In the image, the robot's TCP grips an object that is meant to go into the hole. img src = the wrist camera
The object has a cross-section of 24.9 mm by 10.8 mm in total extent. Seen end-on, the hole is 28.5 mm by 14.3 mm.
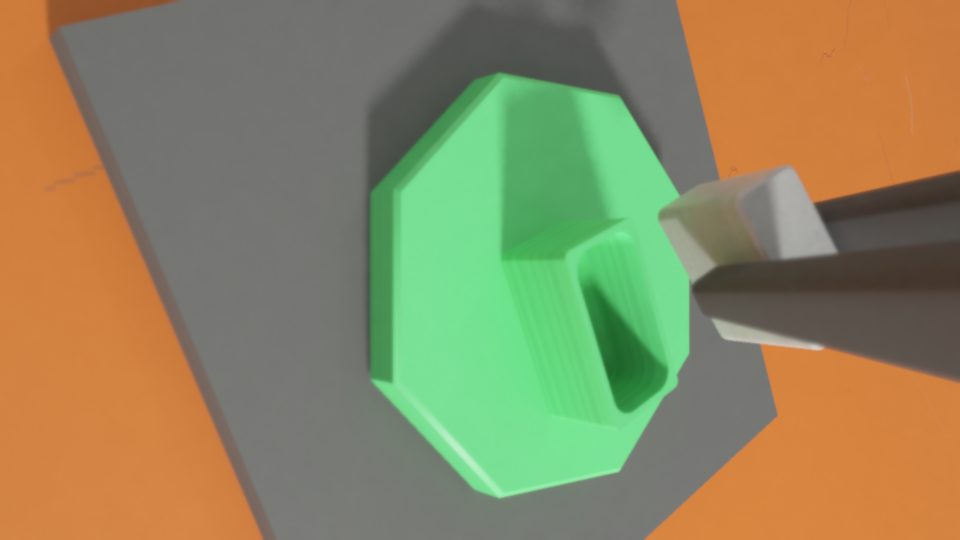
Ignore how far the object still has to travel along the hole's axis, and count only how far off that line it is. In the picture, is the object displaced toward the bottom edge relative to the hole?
No
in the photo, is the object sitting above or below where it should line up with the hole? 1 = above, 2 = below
1
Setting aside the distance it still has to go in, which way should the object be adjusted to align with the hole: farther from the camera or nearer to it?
Nearer
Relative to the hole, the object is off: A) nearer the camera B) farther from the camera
B
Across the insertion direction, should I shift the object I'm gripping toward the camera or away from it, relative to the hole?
I should shift it toward the camera.
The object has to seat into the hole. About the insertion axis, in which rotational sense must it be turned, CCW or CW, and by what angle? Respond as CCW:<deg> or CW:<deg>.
CW:8
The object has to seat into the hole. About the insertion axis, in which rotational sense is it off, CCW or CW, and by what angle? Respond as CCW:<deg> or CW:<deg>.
CCW:8
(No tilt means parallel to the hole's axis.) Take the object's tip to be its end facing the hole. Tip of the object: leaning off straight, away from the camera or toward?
Away
